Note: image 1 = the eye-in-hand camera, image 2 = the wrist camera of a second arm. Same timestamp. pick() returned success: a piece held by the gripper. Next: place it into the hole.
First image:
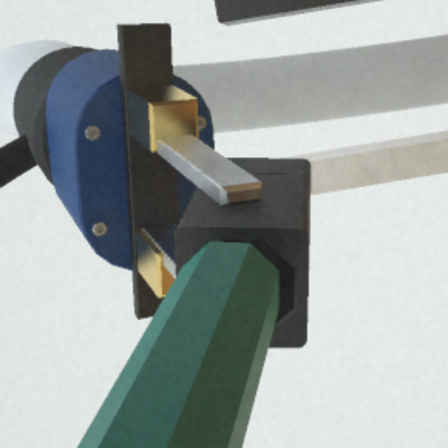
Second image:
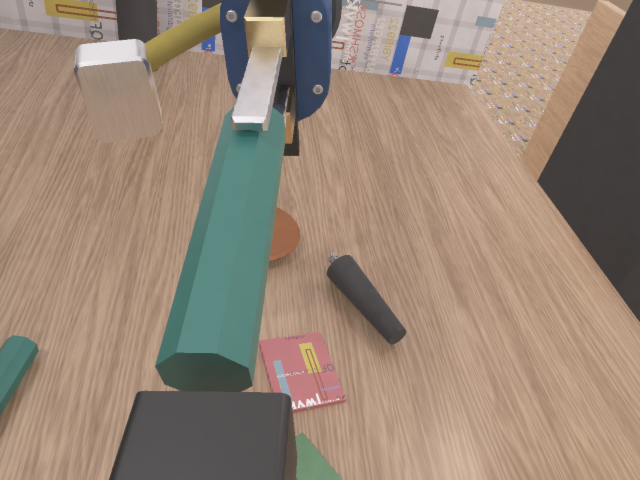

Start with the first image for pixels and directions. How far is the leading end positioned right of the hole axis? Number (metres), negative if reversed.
-0.003
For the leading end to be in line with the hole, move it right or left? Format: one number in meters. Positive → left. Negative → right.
-0.003
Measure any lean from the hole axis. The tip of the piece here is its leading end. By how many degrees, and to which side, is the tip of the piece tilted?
3.9° to the right
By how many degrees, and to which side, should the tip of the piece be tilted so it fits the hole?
3.9° to the left
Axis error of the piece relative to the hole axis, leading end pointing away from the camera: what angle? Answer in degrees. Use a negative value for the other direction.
-1.2
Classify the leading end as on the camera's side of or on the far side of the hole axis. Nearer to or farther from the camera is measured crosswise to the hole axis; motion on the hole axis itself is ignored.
camera's side
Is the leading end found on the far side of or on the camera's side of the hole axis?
camera's side
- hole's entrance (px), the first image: (242, 289)
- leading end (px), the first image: (230, 287)
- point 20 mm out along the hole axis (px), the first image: (233, 328)
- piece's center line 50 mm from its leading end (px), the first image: (176, 418)
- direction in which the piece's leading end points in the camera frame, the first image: [0.06, -0.32, 0.95]
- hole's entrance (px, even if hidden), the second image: (223, 428)
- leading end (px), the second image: (205, 376)
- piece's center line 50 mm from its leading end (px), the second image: (235, 225)
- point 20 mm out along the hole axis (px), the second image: (236, 352)
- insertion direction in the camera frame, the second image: [-0.01, 0.69, -0.72]
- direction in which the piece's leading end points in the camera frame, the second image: [-0.02, 0.74, -0.67]
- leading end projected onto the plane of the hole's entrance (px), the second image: (194, 425)
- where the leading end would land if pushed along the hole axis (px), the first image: (236, 265)
